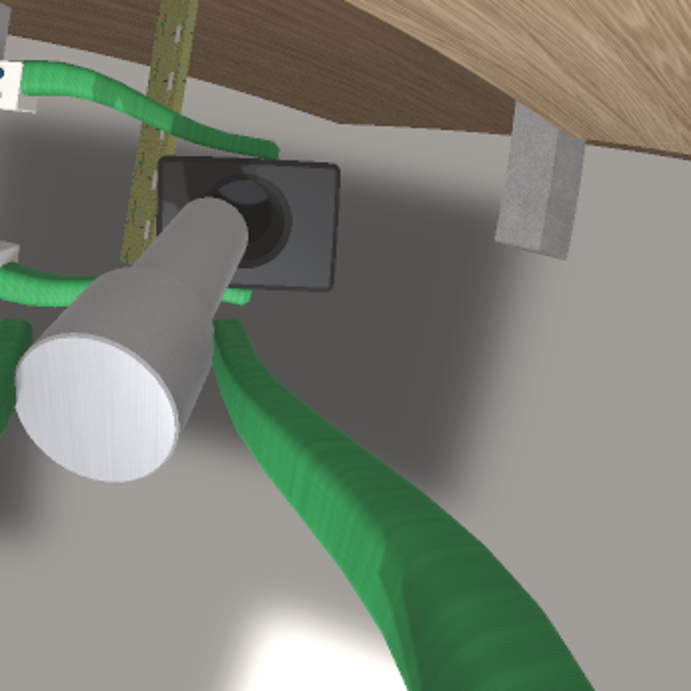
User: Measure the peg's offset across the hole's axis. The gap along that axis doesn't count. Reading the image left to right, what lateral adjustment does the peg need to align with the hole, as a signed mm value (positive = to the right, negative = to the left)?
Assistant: +10.1 mm

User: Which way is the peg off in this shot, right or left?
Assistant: It's off to the left.

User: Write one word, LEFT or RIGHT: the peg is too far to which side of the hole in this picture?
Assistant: LEFT

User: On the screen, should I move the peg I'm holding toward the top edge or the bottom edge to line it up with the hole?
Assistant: top

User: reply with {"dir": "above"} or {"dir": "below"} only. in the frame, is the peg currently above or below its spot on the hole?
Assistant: {"dir": "below"}

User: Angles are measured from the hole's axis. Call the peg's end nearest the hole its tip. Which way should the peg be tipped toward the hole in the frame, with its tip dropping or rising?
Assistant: dropping

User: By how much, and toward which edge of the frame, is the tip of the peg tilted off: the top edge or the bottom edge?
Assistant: 13° toward the top edge

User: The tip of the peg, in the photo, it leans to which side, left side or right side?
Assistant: right

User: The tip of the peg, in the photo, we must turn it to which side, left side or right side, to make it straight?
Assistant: left
